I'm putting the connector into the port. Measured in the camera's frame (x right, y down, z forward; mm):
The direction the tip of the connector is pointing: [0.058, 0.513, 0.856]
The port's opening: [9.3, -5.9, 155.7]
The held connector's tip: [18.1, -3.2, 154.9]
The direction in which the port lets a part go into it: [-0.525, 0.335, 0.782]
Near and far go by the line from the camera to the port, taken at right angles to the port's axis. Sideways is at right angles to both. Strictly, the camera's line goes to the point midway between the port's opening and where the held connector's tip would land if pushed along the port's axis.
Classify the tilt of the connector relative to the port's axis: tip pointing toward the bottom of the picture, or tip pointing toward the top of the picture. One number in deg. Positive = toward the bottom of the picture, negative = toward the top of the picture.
26.8
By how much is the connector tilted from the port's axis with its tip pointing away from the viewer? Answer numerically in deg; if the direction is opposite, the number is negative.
24.5
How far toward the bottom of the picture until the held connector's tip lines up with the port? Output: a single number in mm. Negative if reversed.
-7
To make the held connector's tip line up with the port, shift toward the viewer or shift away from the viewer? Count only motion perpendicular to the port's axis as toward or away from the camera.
Toward
